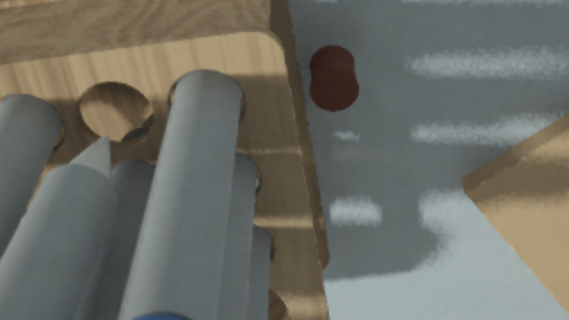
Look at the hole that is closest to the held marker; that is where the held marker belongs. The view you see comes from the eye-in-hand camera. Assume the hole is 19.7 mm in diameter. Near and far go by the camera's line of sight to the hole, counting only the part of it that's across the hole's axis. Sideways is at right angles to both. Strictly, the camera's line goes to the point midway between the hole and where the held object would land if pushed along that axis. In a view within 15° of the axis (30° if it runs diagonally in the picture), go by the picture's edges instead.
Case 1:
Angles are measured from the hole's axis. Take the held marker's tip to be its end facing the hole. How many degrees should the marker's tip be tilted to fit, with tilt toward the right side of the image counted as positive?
-3°

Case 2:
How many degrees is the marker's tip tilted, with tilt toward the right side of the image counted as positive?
3°

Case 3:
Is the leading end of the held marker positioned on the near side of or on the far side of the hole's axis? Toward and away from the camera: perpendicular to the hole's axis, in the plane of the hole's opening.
far side

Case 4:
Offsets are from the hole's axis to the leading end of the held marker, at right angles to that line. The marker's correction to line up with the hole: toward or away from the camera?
Toward

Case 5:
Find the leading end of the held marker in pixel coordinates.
[105, 138]

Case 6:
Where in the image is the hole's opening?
[115, 116]

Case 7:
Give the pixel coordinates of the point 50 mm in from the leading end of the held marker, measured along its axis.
[46, 267]

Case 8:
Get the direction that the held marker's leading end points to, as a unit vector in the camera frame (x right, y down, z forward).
[0.05, -0.48, 0.87]

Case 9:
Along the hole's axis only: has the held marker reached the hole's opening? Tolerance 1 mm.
no

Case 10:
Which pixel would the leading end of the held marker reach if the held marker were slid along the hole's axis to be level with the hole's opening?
[112, 118]

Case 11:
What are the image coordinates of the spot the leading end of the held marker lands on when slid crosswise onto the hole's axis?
[108, 136]
